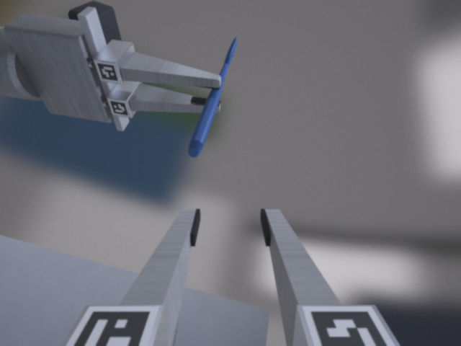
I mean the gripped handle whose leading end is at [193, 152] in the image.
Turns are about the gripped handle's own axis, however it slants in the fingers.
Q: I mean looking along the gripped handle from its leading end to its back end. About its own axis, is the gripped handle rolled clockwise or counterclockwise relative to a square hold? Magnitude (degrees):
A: Clockwise, 17°

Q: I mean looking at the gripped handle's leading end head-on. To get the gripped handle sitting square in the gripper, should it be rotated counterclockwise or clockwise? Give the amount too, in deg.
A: Counterclockwise, 17°
